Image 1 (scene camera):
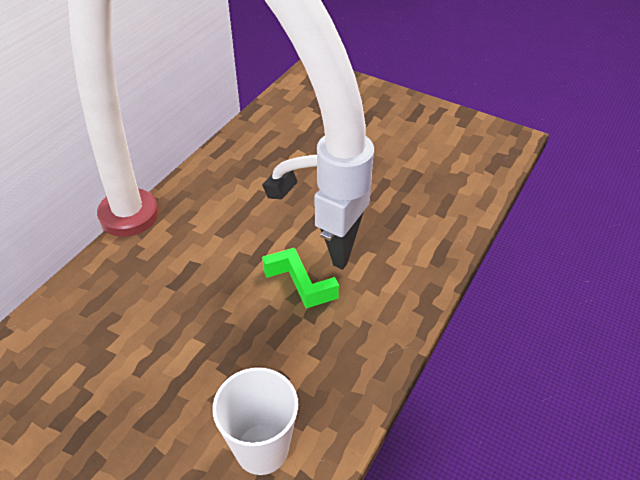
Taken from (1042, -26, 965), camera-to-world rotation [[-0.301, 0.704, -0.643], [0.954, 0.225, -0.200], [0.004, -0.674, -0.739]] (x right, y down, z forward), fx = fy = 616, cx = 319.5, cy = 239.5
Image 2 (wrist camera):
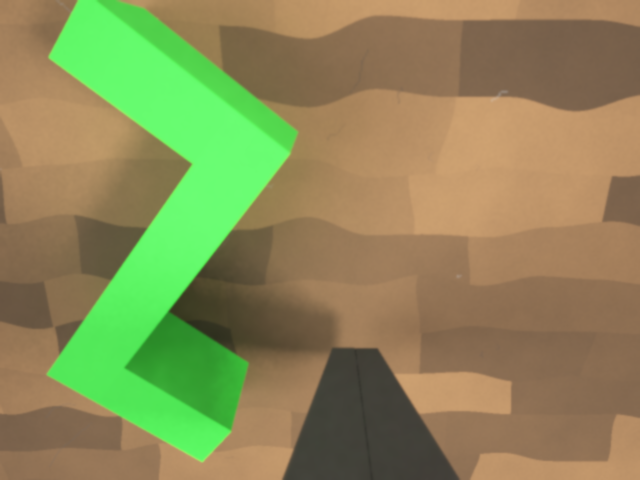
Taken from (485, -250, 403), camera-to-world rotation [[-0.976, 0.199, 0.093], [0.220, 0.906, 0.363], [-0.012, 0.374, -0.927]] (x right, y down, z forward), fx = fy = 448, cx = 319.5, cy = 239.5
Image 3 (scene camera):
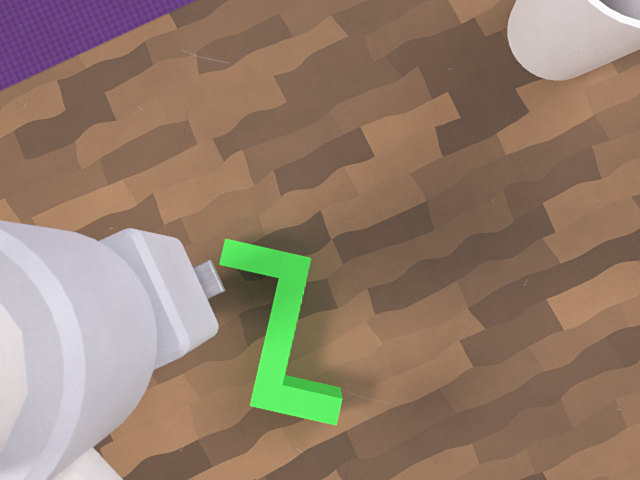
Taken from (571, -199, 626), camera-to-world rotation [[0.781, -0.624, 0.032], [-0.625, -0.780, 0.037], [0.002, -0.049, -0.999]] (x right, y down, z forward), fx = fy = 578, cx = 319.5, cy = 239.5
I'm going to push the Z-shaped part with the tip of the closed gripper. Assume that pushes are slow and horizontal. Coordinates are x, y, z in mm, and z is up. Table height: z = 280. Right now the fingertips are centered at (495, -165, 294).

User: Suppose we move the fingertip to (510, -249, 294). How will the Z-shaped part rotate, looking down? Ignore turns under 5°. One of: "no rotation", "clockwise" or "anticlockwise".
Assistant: anticlockwise

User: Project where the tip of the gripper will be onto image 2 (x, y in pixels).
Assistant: (219, 88)

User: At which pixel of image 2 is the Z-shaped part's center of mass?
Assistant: (175, 250)

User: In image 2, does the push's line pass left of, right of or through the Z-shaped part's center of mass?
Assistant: Right of it
